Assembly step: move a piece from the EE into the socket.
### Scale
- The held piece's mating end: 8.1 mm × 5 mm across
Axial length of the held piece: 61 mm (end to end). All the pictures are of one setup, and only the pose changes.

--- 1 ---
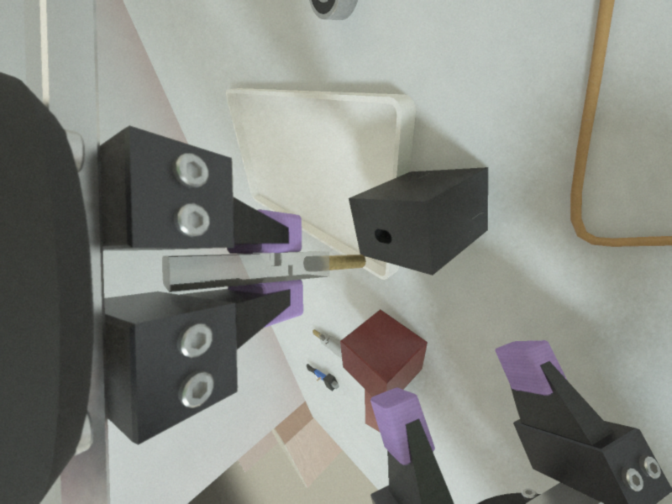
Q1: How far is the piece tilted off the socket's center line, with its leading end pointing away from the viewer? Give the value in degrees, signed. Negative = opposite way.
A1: 11

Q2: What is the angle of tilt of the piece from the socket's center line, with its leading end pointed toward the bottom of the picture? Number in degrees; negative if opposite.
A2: 21

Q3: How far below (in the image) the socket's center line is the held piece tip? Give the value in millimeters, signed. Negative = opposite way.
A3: 3

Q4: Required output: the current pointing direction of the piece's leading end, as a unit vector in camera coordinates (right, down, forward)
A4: [0.80, -0.02, 0.60]

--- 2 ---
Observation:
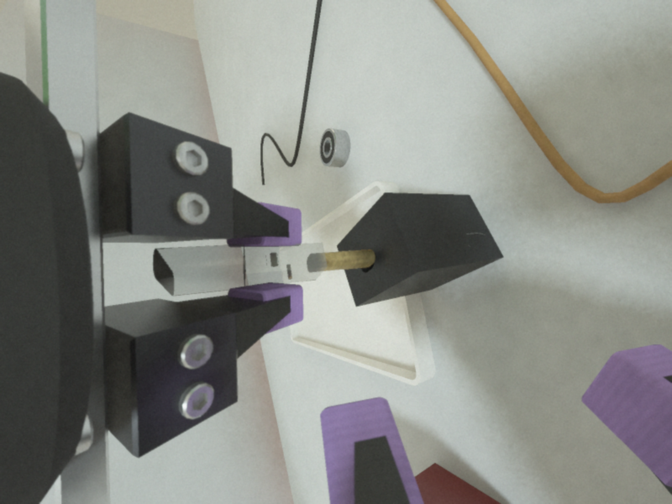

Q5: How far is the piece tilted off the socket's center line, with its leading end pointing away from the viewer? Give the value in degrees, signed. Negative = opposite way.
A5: -7

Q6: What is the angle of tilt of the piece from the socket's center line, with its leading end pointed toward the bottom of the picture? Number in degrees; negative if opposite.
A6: 2

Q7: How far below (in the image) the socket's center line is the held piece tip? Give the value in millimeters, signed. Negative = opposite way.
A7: -1

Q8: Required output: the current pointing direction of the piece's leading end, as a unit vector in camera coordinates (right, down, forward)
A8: [0.93, -0.06, 0.37]

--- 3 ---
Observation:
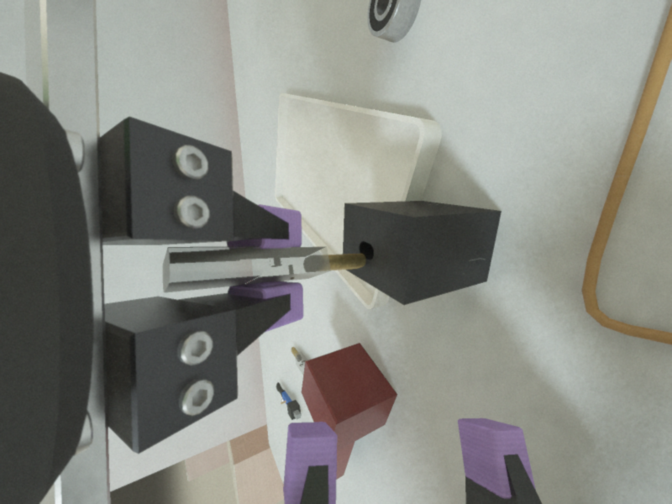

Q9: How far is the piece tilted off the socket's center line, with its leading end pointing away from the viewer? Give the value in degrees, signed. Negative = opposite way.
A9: 9

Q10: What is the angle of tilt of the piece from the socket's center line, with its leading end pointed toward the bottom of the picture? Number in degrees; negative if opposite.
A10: 5

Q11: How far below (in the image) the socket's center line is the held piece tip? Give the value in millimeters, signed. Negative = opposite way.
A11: 4

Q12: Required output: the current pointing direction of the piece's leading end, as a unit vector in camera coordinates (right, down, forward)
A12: [0.80, -0.02, 0.60]

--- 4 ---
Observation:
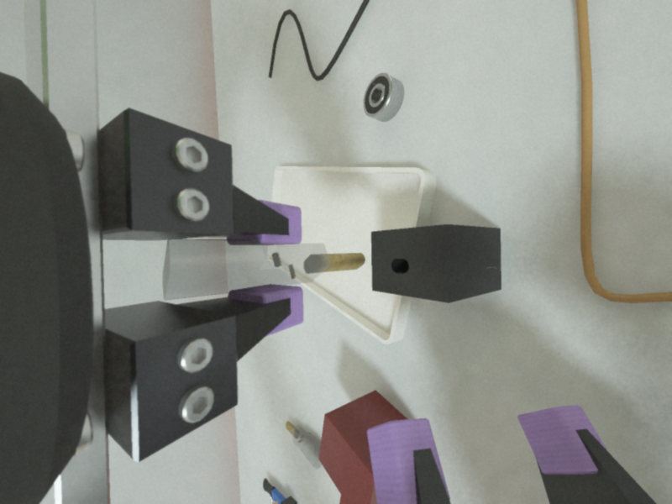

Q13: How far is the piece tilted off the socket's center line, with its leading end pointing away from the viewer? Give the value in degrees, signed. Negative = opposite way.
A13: 1

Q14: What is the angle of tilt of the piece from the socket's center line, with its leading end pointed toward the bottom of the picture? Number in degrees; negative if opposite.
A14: 0

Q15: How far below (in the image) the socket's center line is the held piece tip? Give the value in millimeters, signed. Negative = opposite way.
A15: -3

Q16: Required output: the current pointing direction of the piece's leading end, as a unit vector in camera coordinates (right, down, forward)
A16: [0.79, -0.02, 0.61]

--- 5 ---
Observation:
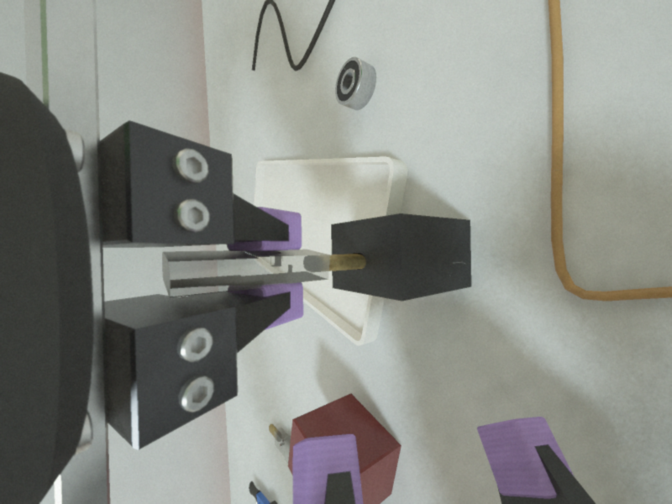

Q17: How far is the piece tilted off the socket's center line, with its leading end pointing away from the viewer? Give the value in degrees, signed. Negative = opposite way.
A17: 1

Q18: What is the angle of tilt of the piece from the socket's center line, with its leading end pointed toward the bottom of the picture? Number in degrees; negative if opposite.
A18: 0

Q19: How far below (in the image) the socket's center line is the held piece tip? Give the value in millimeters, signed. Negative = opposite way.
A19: 0

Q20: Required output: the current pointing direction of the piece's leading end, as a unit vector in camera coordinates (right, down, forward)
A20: [0.80, -0.02, 0.60]

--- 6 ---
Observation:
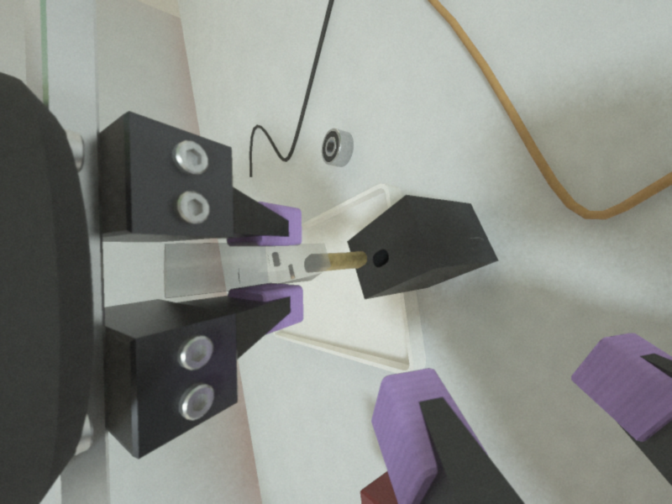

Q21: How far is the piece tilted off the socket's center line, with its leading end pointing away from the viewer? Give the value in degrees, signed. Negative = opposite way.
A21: 0

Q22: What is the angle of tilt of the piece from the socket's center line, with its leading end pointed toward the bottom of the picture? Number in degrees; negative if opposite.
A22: 0

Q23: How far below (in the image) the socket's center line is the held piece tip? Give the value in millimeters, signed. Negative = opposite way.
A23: 0

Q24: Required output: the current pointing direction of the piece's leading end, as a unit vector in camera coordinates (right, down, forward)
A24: [0.82, -0.04, 0.57]

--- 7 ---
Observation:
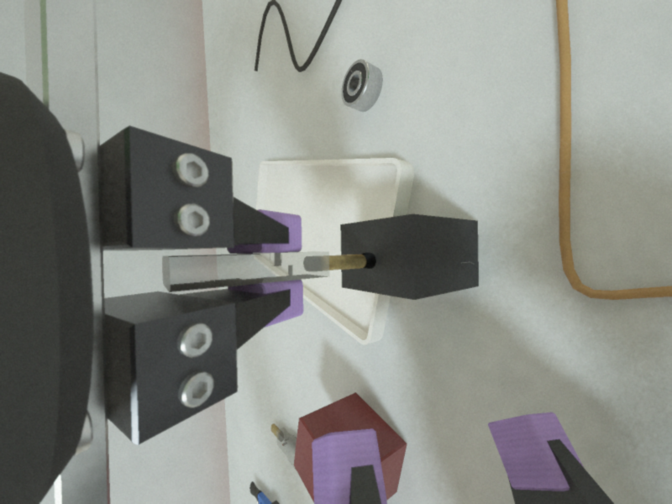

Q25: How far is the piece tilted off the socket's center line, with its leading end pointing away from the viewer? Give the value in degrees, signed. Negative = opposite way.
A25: 0

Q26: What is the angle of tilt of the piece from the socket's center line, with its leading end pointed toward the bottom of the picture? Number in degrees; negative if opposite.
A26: 0

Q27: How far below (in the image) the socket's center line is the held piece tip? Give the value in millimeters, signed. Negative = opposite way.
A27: 0

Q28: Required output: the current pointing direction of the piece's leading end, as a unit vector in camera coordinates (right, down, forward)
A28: [0.80, -0.02, 0.60]

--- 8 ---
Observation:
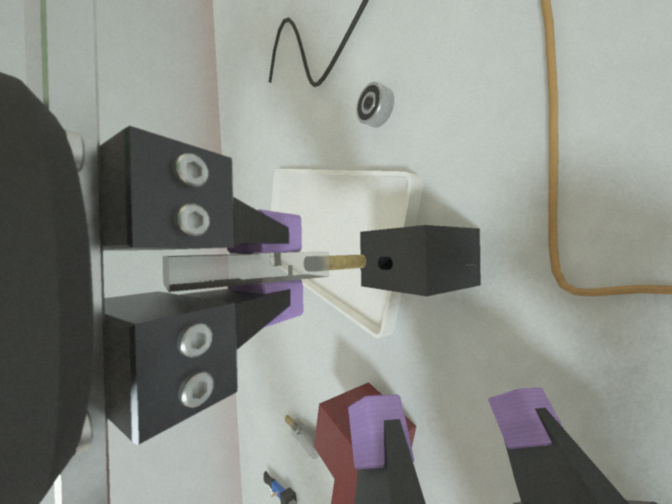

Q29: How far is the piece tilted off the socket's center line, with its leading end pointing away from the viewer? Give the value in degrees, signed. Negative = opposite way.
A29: 0

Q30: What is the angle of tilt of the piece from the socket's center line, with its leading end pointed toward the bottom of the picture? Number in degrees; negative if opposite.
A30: 0

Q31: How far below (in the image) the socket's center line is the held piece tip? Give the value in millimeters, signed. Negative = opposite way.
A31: -2

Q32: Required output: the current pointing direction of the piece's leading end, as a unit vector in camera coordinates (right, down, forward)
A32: [0.81, -0.02, 0.59]
